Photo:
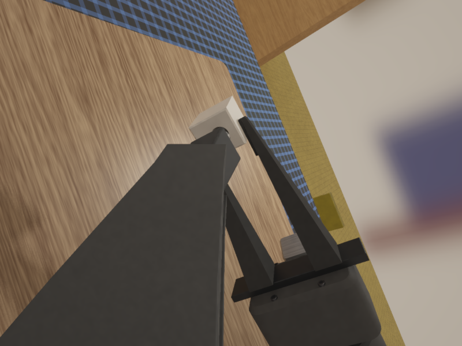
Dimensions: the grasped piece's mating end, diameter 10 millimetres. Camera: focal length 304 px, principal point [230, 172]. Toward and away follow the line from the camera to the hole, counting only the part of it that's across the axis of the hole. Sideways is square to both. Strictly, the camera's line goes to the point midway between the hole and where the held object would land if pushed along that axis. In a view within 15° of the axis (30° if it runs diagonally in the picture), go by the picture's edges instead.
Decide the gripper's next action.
Shift the grasped piece 1.8 mm left and 1.4 mm farther from the camera. Then push it straight in.
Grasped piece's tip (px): [222, 138]
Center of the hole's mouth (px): [220, 135]
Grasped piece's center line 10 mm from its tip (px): [219, 143]
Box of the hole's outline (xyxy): [211, 126, 229, 144]
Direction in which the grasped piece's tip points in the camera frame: [0.13, -0.41, 0.90]
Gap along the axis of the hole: 6.6 mm
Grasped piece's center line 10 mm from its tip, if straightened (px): [219, 144]
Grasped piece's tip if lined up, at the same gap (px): [218, 139]
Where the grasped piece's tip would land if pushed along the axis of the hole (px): [223, 134]
